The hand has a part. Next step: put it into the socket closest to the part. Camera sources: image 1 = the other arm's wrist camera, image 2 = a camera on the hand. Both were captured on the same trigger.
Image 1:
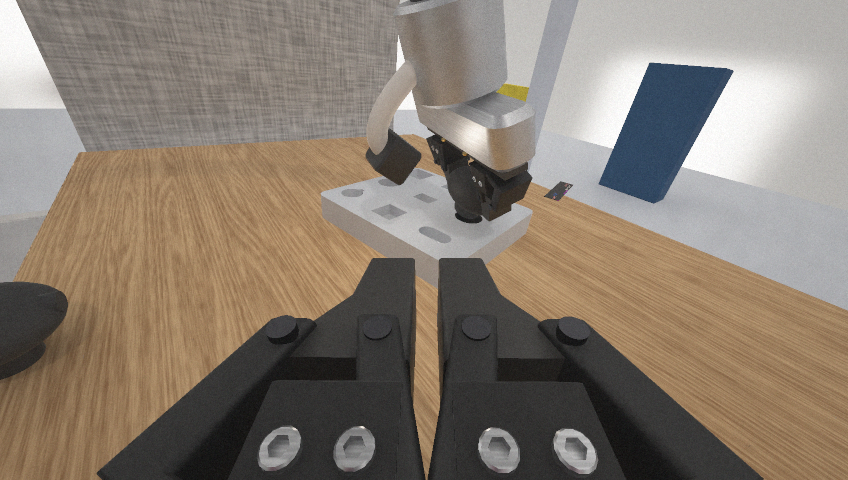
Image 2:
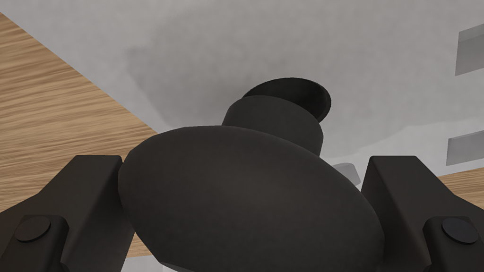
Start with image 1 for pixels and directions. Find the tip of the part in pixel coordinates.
[466, 209]

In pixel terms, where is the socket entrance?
[468, 216]

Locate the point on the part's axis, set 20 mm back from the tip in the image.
[475, 193]

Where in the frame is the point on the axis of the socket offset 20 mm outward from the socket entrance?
[472, 197]

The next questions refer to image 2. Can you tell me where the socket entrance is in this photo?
[283, 110]

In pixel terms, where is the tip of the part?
[274, 125]

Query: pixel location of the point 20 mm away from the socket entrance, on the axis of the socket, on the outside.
[292, 173]

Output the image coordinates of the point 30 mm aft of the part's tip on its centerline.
[236, 244]

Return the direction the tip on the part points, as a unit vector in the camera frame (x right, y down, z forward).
[0.31, -0.83, 0.46]

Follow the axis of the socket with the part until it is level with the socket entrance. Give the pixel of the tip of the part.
[271, 93]

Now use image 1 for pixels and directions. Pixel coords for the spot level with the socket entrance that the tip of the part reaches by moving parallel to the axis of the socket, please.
[464, 219]

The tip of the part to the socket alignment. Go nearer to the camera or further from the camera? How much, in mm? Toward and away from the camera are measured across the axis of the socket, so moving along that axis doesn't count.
further, 8 mm

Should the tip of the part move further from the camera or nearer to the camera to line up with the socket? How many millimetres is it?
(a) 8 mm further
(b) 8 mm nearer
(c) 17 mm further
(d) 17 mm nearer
a

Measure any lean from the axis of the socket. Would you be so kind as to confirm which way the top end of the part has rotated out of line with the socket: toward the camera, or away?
Toward

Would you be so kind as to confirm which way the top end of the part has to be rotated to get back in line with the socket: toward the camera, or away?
Away

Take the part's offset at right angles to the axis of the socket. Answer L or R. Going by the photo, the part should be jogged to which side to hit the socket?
R

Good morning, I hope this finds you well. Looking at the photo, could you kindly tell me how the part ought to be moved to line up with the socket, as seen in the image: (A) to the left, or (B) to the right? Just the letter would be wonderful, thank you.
B

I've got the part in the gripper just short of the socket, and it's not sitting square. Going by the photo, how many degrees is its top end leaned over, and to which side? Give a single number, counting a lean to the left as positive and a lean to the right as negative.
-15°

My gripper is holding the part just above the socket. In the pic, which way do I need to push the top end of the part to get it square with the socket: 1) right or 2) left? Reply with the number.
2

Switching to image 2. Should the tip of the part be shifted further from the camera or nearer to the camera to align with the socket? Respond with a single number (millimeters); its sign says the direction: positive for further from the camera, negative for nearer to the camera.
8

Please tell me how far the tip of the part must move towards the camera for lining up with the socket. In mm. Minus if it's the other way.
-8
